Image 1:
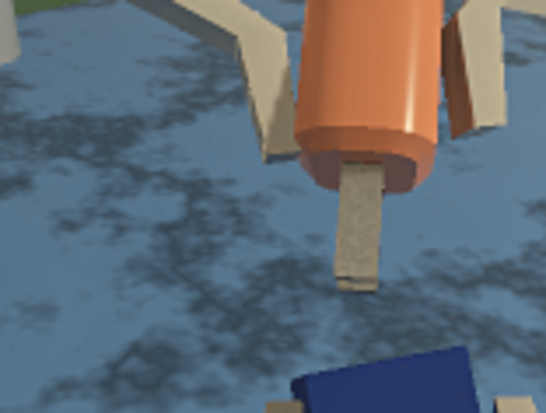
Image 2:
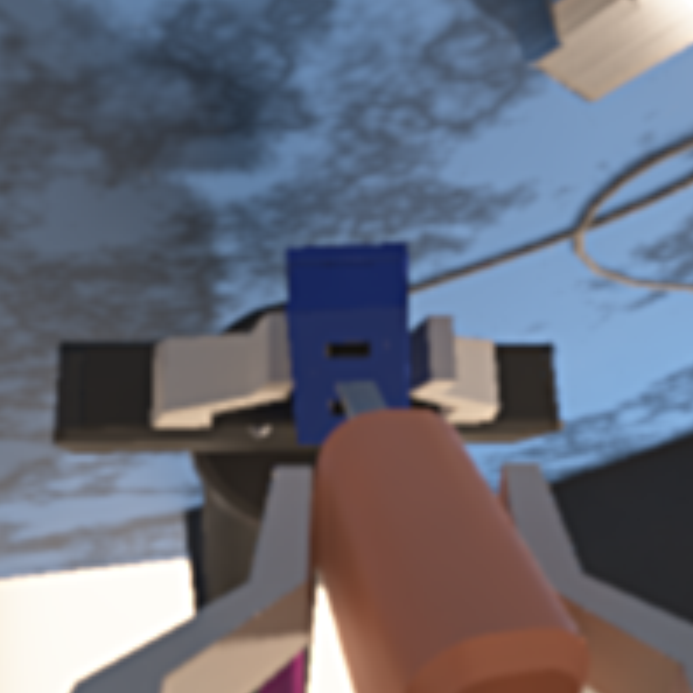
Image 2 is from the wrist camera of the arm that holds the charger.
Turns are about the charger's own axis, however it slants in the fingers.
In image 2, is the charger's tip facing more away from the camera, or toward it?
away
